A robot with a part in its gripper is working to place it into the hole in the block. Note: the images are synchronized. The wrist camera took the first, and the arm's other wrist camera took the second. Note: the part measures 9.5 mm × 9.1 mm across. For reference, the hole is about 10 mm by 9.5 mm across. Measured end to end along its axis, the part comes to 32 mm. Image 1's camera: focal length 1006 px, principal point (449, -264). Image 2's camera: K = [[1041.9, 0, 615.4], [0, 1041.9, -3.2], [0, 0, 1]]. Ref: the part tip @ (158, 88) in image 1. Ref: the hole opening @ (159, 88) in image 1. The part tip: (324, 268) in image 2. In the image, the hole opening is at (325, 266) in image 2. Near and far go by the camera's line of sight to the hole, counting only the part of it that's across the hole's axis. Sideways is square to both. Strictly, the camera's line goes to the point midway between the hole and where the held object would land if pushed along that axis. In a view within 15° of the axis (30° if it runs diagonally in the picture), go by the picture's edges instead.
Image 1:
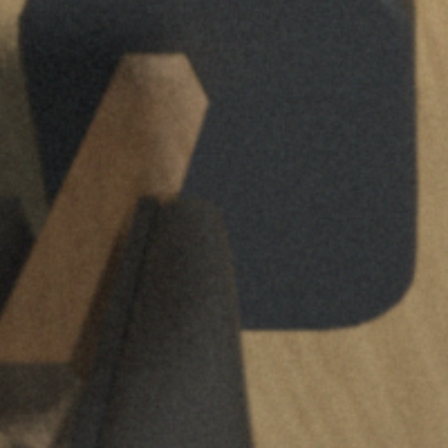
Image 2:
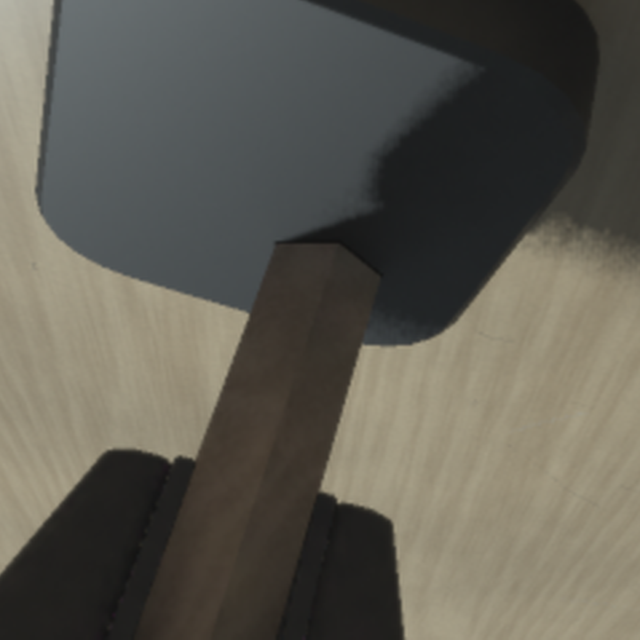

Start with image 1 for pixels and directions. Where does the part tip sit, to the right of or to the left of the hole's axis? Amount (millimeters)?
0 mm

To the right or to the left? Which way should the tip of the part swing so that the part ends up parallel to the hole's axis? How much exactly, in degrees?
0.3° left
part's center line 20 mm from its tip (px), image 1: (91, 258)
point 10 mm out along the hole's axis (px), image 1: (129, 163)
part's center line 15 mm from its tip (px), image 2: (268, 438)
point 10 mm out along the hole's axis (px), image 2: (289, 374)
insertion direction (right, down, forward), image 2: [0.10, -0.70, 0.70]
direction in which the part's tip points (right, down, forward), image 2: [0.10, -0.71, 0.70]
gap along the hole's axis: 0 mm
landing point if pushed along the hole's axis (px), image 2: (325, 266)
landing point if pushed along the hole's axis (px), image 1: (159, 87)
